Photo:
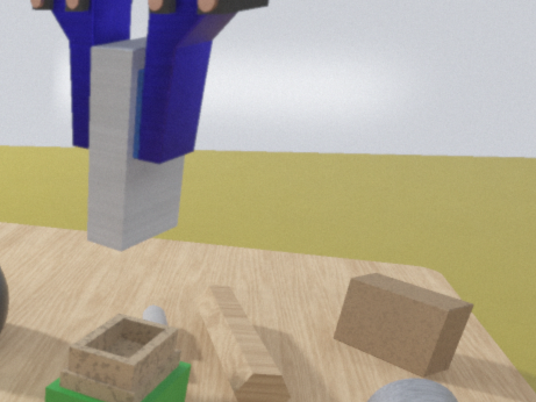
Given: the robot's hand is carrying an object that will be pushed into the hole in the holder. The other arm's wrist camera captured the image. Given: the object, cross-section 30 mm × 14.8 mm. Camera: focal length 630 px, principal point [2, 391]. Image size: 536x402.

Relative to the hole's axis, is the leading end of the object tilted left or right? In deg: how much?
2.6° right
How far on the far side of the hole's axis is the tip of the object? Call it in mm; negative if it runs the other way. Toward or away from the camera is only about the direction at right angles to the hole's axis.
-5
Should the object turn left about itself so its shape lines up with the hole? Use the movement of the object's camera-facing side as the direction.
No
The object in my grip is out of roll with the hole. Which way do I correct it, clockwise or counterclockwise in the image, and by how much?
Counterclockwise, by 13.4°.
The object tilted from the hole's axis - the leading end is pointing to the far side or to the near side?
Far side
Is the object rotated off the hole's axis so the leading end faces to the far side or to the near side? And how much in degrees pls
6.8° to the far side
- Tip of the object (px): [132, 233]
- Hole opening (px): [125, 337]
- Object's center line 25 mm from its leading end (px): [137, 158]
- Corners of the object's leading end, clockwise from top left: [87, 240], [143, 216], [177, 226], [121, 252]
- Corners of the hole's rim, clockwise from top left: [83, 345], [123, 318], [165, 328], [128, 358]
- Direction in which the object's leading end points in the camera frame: [0.06, 0.82, 0.57]
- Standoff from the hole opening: 41 mm
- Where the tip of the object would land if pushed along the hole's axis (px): [120, 341]
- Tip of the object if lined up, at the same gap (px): [138, 230]
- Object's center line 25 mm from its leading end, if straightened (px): [141, 156]
